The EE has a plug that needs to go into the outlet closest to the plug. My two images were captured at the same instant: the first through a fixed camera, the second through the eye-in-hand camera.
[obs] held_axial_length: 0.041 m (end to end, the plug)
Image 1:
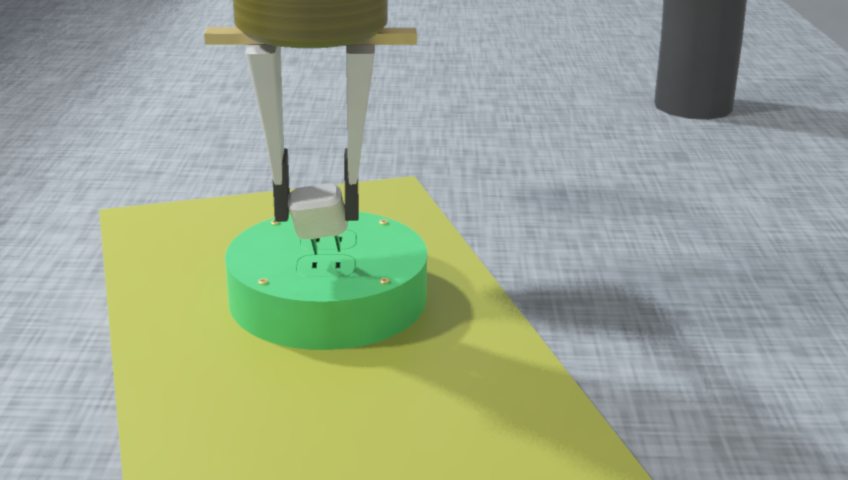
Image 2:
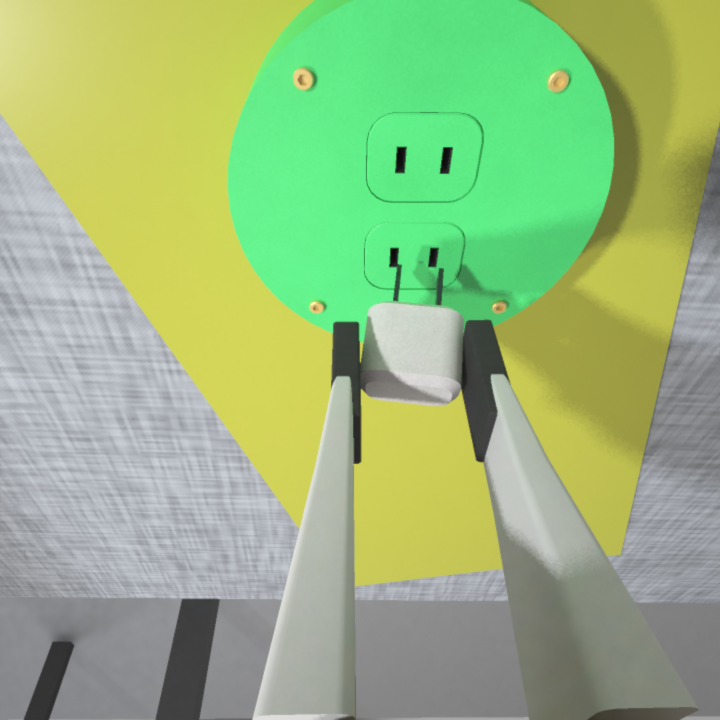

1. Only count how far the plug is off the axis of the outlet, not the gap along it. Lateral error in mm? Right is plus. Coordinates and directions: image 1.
1.0 mm
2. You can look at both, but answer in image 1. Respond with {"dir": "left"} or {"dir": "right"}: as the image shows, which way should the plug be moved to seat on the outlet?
{"dir": "left"}
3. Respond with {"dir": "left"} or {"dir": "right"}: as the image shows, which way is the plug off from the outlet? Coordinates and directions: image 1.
{"dir": "right"}
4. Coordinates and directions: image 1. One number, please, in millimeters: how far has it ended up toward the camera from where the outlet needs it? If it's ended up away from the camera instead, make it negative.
-0.8 mm
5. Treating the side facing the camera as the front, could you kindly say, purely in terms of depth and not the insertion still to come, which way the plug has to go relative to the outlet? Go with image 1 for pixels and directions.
Toward the front
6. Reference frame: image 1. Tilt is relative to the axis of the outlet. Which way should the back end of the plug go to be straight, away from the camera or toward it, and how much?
Away from the camera, 18 degrees.
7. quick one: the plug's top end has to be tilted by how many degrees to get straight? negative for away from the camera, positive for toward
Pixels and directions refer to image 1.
-18°
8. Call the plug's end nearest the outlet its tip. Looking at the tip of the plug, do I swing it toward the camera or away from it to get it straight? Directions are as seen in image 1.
Toward
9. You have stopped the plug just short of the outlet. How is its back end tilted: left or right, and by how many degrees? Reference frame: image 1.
Left, 9°
